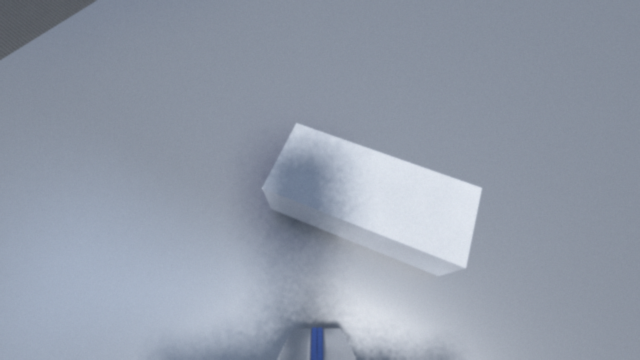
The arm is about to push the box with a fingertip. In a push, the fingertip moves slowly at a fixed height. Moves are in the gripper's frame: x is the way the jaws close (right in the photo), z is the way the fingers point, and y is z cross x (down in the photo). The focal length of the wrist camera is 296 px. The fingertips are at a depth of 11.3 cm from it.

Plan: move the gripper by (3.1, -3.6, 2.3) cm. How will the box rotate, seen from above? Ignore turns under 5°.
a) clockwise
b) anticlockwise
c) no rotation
b

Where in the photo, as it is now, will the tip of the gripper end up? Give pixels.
(389, 225)

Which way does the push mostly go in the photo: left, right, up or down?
up

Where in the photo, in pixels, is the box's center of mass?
(367, 199)
